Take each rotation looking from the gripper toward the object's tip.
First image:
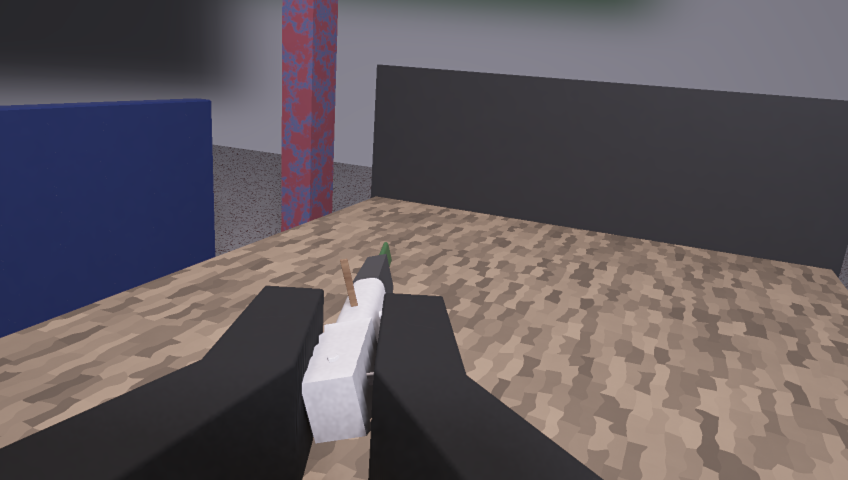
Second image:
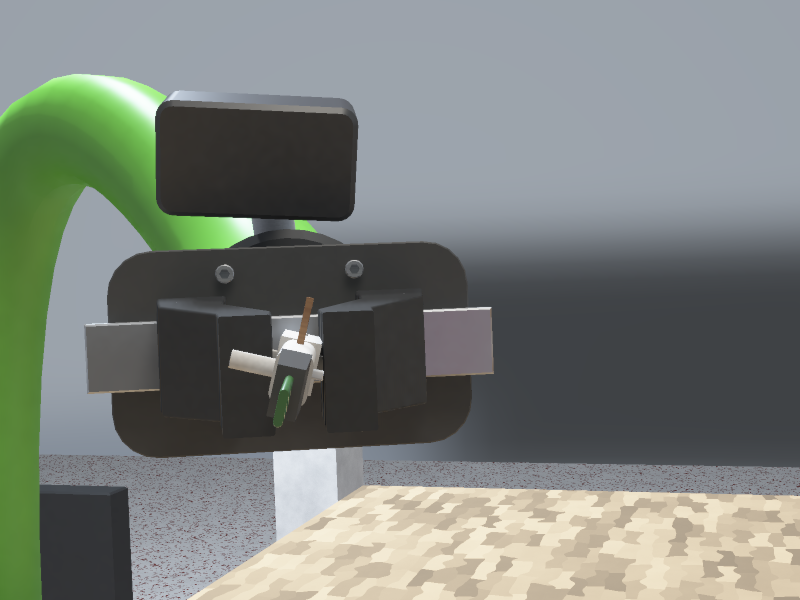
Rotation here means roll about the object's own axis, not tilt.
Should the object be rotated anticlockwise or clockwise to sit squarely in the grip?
clockwise
